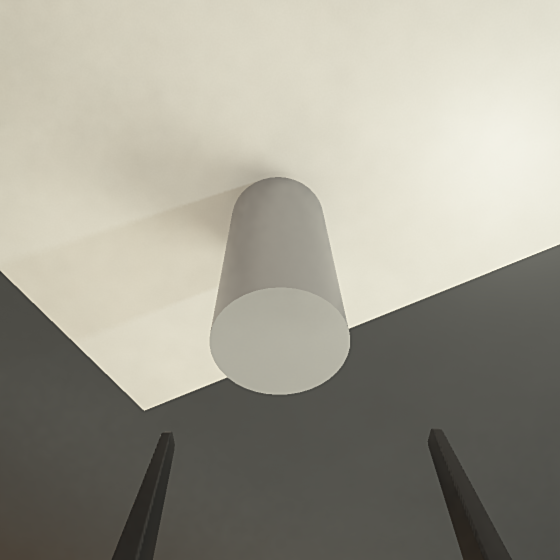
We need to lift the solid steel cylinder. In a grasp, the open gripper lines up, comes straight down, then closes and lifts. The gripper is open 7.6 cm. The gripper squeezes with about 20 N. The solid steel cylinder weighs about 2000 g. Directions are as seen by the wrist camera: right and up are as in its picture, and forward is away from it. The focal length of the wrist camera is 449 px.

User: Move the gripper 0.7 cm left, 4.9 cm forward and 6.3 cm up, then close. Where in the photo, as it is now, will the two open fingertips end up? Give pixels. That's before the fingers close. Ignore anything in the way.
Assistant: [183, 240] and [371, 238]

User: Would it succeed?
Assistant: No.

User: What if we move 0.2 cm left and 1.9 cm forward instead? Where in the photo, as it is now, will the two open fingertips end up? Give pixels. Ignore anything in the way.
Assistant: [179, 418] and [403, 416]

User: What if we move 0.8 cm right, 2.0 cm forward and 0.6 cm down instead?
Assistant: [211, 435] and [432, 433]
